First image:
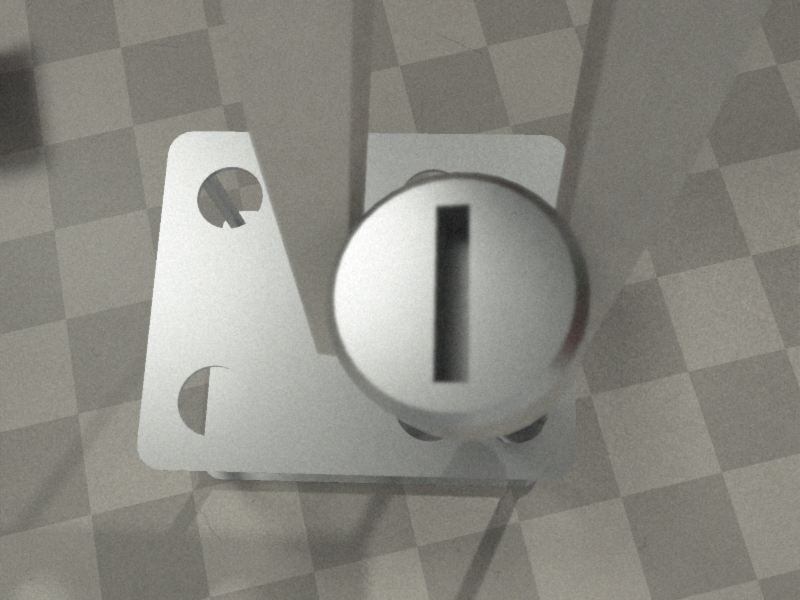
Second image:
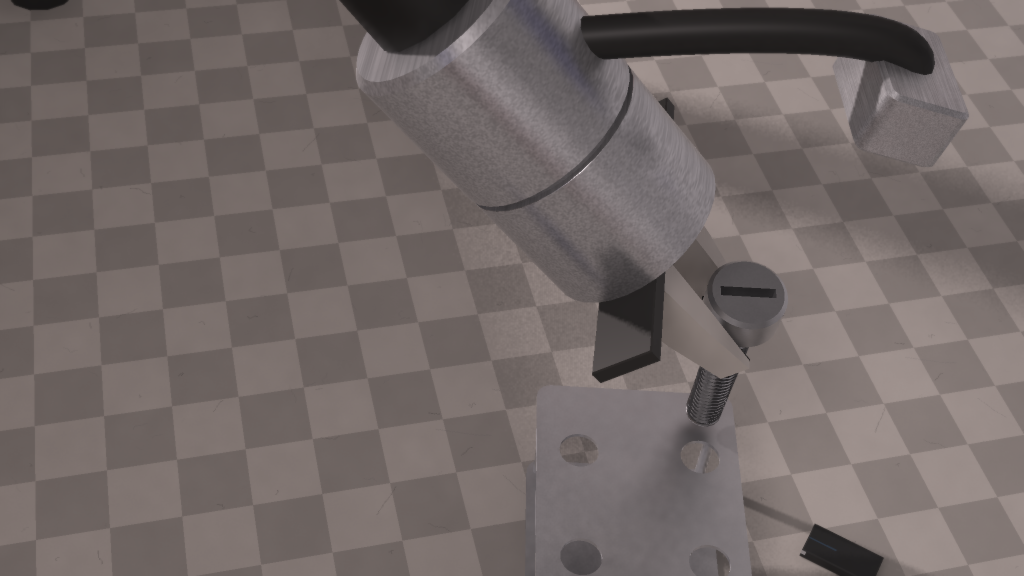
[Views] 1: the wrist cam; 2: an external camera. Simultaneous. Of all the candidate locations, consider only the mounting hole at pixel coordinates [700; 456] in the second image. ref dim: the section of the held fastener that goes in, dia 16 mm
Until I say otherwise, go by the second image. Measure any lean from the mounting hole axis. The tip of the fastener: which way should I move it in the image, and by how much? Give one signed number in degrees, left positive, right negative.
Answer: -2°
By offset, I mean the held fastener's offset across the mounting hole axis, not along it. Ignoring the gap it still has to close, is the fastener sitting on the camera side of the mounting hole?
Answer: No
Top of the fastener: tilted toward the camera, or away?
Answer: Toward
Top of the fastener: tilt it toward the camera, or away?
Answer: Away
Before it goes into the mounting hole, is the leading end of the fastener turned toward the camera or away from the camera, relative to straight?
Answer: away
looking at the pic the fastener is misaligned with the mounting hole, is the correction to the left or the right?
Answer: to the right
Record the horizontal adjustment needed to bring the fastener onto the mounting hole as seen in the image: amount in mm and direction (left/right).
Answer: 4.4 mm right
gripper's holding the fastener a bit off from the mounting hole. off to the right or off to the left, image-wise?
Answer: to the left
